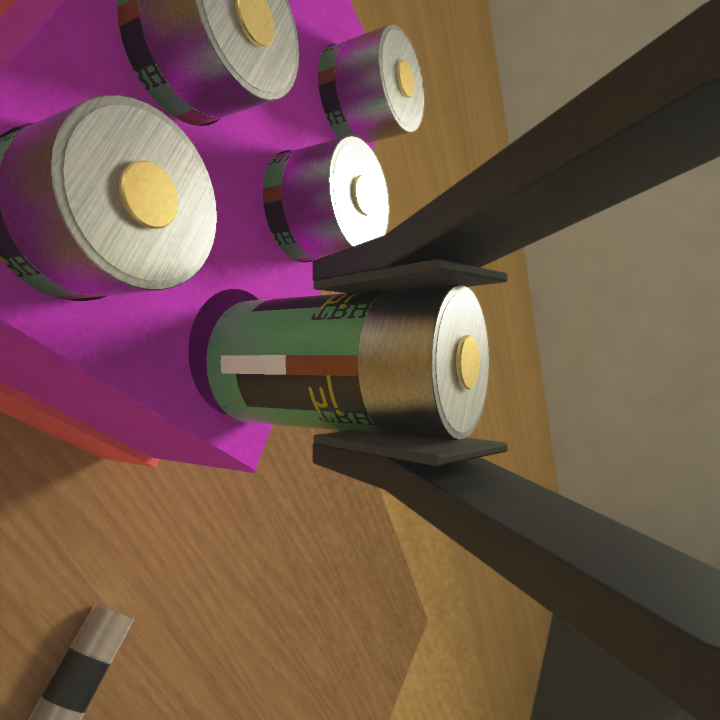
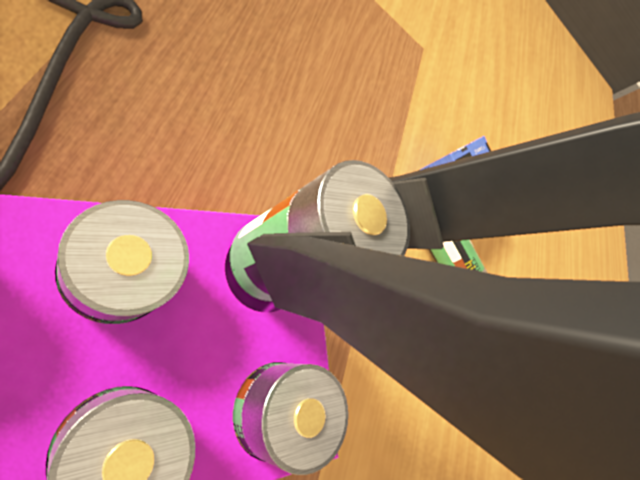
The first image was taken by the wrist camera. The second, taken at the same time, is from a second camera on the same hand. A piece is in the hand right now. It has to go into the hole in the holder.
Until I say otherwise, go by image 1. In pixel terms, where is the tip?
(252, 361)
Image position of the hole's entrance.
(238, 352)
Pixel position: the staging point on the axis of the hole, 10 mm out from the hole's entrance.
(266, 351)
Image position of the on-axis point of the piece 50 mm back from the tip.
(418, 362)
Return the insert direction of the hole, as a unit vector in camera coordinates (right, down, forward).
[-0.85, 0.00, 0.52]
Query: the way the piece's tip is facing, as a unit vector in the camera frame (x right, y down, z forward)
[-0.85, 0.00, 0.53]
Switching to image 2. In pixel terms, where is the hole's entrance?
(265, 269)
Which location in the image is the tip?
(269, 259)
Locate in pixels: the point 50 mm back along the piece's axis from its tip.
(344, 226)
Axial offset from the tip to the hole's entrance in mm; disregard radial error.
2.3 mm
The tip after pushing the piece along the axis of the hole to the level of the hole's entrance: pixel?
(266, 261)
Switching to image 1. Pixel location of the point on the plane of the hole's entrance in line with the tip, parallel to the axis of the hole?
(245, 361)
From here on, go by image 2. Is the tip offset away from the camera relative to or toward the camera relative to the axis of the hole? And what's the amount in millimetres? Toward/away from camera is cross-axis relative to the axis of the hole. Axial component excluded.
away, 2.1 mm
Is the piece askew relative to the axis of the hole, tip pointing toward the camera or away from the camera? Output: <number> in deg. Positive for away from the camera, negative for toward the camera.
0
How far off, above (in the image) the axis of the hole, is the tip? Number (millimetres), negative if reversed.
+3.1
